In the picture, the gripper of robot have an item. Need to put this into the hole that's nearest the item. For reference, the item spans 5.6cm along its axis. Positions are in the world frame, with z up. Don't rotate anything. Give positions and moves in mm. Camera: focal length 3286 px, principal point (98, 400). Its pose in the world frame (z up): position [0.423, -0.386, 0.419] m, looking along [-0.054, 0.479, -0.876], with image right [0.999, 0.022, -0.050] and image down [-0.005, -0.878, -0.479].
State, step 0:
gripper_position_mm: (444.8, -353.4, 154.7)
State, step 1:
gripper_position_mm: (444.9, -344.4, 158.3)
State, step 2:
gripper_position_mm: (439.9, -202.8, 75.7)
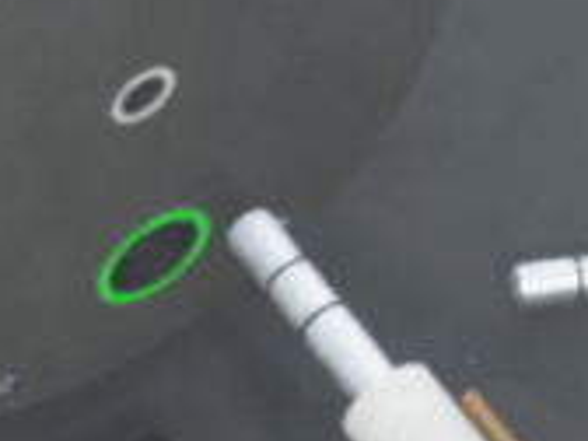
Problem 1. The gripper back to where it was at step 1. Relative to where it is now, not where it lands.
(5.0, -141.6, 82.6)
